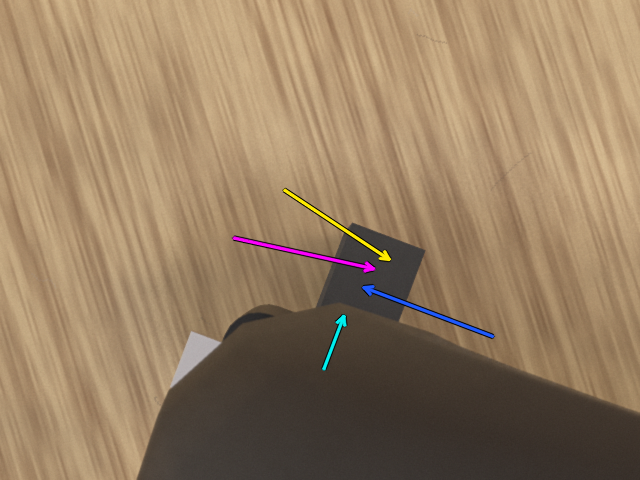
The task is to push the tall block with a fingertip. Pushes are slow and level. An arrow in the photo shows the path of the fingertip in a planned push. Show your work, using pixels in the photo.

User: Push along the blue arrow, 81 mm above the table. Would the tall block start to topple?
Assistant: Center of mass: (361, 286)
Path: (492, 336) to (364, 287)
The push is 81 mm up, and the edge of the base is 13 mm past the center of mass.
Tipping takes table friction over about 0.2, and most tables have more.
Answer: Yes.
